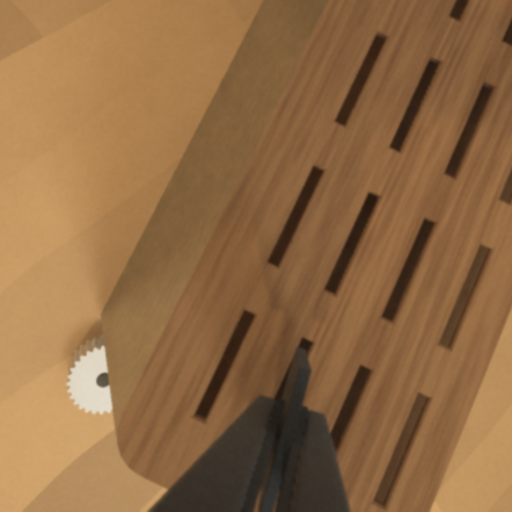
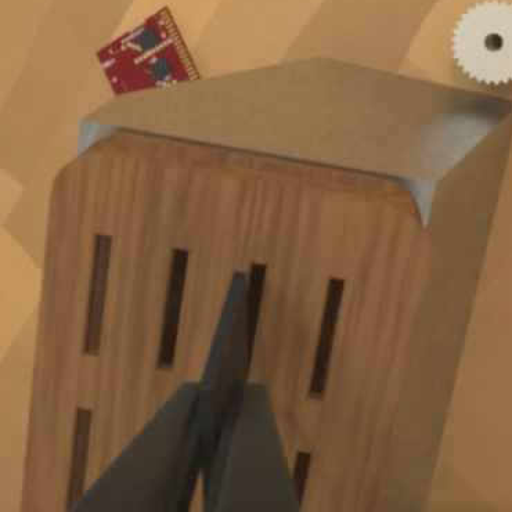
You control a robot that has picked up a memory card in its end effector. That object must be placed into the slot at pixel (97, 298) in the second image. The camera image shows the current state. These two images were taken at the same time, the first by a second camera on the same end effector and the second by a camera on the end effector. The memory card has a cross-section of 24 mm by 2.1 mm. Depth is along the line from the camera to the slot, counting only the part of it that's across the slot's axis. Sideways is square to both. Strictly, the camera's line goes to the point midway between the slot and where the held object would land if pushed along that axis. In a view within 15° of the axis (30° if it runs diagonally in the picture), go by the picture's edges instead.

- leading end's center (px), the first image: (285, 405)
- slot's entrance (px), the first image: (402, 449)
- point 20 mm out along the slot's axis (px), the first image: (420, 483)
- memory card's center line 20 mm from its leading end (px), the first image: (284, 427)
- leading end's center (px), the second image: (241, 332)
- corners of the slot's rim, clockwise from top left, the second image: (96, 235), (111, 237), (97, 358), (83, 355)
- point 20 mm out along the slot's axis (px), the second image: (55, 357)
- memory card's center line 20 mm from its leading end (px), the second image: (223, 407)
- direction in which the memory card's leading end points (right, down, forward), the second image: [0.09, -0.24, 0.97]
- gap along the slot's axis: 4 mm
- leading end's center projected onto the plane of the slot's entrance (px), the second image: (244, 319)
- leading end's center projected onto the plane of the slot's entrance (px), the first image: (285, 400)
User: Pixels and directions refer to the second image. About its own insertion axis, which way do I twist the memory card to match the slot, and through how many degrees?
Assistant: Clockwise, through 9 degrees.
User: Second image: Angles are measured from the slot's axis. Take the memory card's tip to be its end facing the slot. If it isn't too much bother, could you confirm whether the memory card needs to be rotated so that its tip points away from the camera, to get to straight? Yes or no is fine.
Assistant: Yes
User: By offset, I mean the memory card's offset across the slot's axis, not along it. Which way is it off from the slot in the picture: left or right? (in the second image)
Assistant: Right
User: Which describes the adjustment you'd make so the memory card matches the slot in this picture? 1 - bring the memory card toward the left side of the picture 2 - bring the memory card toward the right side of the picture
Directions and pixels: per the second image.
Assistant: 1
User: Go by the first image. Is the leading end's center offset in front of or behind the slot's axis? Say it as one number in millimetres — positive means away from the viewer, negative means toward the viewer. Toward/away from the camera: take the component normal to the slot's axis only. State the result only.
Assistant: -18
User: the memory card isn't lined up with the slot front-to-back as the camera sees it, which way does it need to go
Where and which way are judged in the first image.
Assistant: back, away from the camera
